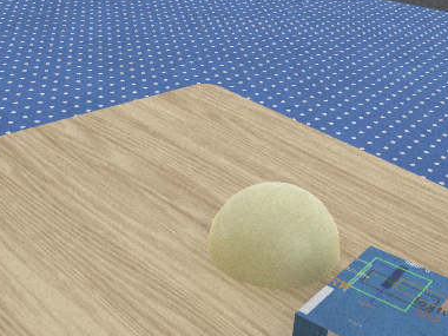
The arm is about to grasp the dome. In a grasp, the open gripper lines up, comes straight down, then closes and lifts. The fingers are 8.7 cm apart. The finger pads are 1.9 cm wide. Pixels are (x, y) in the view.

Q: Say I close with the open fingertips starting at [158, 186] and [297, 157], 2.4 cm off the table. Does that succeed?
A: No.
